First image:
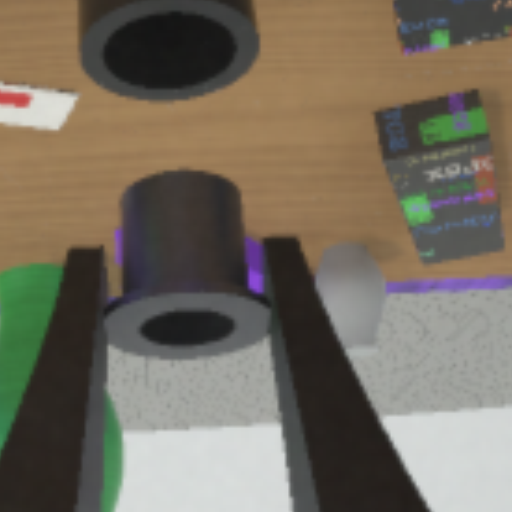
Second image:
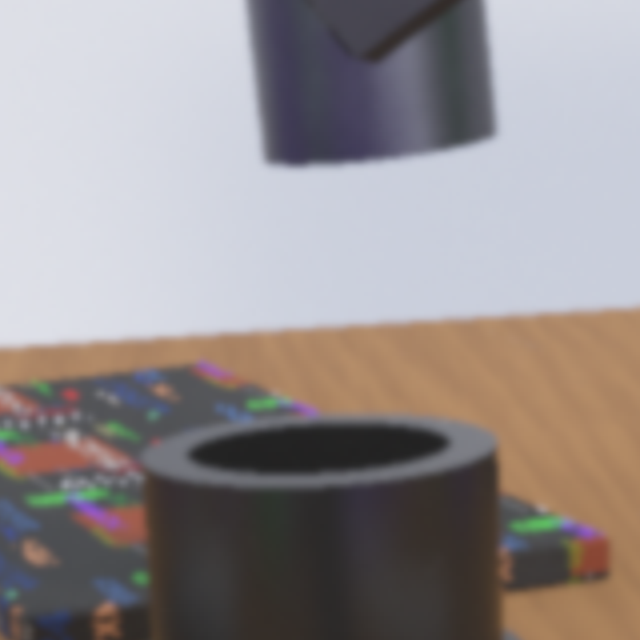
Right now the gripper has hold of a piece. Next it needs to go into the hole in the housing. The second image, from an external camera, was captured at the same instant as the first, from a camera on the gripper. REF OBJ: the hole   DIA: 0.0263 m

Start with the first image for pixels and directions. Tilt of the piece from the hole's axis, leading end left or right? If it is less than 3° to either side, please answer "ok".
ok
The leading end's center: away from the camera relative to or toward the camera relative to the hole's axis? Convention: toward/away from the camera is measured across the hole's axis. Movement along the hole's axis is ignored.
Away
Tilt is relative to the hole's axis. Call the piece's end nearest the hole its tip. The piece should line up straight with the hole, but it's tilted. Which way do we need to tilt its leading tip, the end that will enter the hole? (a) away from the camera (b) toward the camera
b
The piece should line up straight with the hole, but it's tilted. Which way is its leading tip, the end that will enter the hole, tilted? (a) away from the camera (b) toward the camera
a
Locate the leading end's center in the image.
(180, 202)
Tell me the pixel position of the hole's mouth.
(169, 53)
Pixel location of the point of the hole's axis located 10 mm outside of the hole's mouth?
(173, 95)
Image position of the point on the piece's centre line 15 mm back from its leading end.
(184, 274)
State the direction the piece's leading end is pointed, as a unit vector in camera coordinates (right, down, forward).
[-0.03, -0.92, 0.38]
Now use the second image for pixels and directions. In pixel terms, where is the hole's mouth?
(318, 447)
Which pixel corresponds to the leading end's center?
(379, 146)
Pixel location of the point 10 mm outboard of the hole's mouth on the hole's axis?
(313, 347)
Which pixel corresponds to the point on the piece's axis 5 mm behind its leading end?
(374, 94)
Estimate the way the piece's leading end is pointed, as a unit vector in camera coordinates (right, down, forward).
[0.13, 0.95, 0.27]
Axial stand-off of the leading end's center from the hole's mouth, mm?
29.2 mm
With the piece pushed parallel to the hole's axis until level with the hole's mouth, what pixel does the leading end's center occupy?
(391, 442)
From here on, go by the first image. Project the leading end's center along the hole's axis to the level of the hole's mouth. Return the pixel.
(170, 73)
